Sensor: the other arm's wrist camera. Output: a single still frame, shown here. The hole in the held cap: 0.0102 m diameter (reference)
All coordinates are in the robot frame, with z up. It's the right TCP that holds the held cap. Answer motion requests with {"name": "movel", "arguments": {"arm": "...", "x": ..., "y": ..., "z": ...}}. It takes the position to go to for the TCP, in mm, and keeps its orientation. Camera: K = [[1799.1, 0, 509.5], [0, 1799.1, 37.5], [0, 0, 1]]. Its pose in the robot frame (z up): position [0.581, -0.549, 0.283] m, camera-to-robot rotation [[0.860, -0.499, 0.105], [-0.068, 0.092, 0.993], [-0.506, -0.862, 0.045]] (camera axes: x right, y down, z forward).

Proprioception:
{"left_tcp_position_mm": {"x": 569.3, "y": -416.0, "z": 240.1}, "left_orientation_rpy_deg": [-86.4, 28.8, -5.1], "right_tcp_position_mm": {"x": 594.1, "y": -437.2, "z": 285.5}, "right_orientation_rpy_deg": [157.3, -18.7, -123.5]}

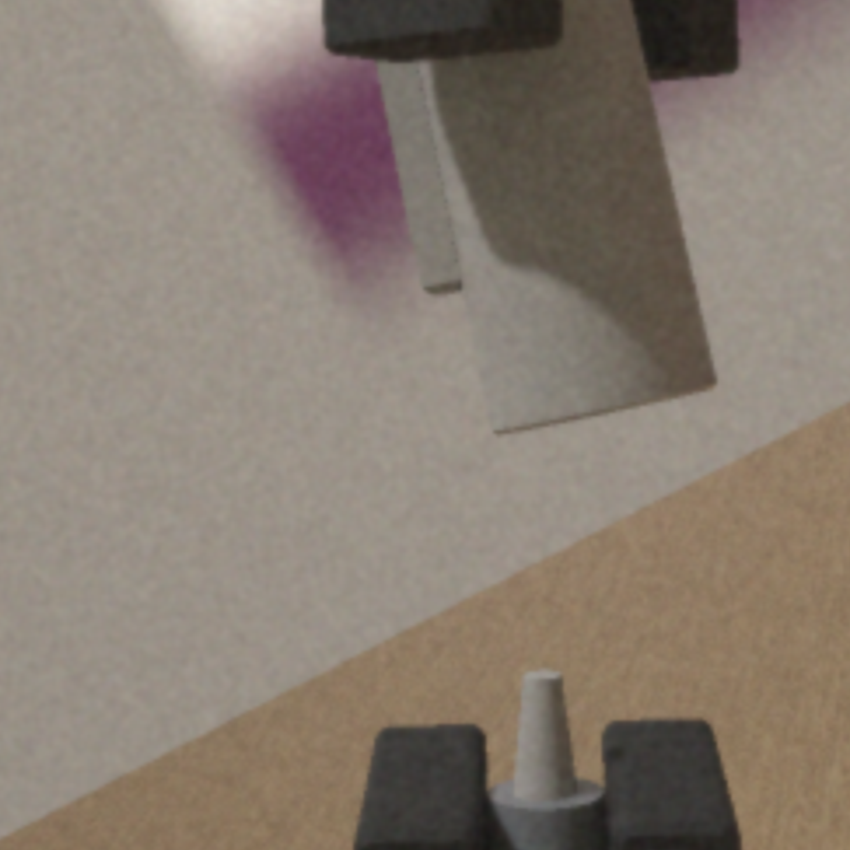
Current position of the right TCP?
{"x": 594.1, "y": -437.2, "z": 285.5}
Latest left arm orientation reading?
[-86.4, 28.8, -5.1]
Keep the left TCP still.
{"name": "movel", "arguments": {"arm": "left", "x": 569.3, "y": -416.0, "z": 240.1}}
